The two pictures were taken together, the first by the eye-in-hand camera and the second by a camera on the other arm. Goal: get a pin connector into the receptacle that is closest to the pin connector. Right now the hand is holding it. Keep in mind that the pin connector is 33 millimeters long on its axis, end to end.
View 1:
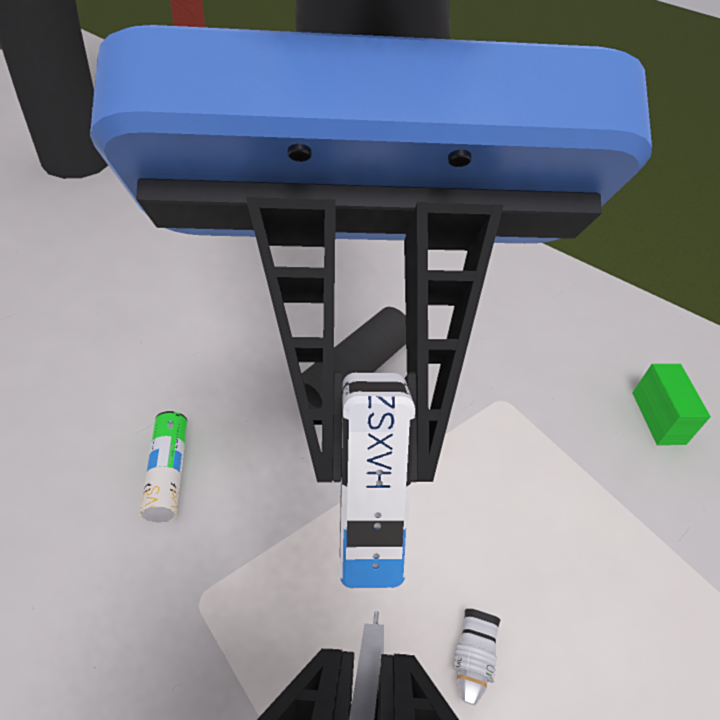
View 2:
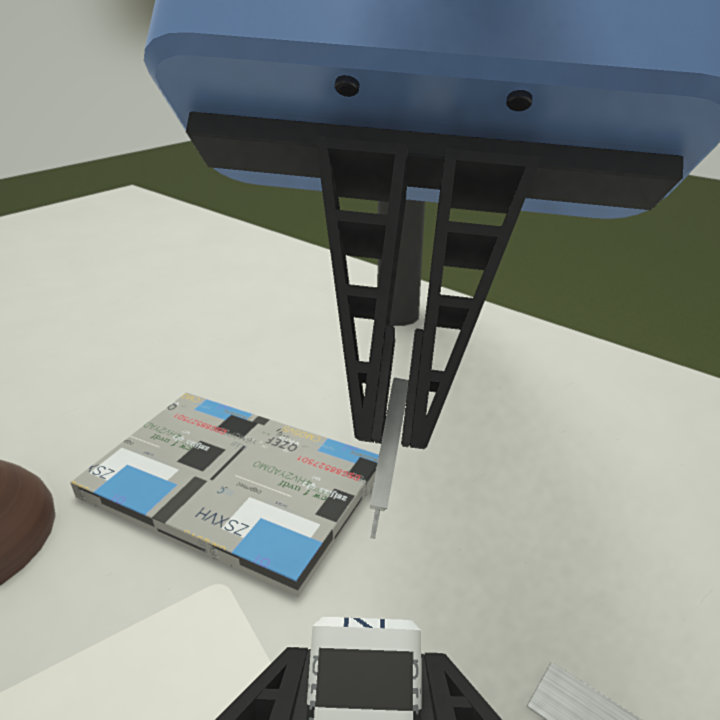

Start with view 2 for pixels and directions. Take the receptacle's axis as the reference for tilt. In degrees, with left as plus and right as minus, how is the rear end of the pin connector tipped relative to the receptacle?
-9°
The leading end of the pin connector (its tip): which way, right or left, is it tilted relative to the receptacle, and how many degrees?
Left, 9°
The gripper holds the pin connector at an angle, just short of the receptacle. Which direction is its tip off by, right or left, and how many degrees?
Left, 9 degrees
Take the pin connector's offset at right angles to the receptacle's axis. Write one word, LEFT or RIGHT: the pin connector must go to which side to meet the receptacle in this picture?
LEFT
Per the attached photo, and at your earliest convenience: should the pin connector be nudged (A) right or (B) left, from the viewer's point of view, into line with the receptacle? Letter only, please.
B
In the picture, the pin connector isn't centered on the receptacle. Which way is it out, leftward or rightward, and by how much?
Rightward, 1.0 mm
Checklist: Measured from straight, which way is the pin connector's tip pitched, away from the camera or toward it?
The tip is pitched 8° away from the camera.
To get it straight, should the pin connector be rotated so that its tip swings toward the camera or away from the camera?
Toward the camera
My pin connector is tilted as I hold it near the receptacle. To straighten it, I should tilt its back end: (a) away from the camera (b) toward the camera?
a
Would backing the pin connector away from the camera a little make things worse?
Yes
